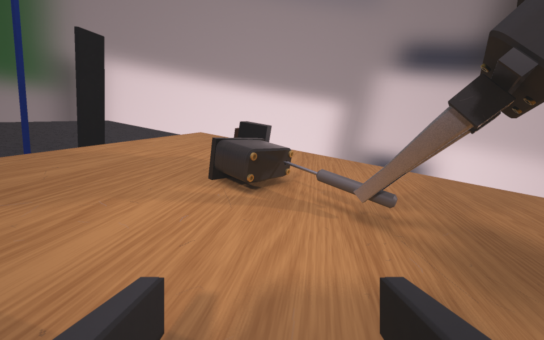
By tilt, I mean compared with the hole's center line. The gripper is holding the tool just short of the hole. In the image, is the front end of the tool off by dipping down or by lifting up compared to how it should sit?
up
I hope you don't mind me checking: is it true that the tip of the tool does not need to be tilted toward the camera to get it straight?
Yes
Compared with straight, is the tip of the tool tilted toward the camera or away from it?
The tip is tilted 2° toward the camera.
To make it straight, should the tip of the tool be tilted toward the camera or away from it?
The tip should be tilted 2° away from the camera.
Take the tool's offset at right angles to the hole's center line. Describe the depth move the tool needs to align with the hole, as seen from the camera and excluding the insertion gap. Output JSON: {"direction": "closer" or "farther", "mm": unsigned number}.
{"direction": "farther", "mm": 9}
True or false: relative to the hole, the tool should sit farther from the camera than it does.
True
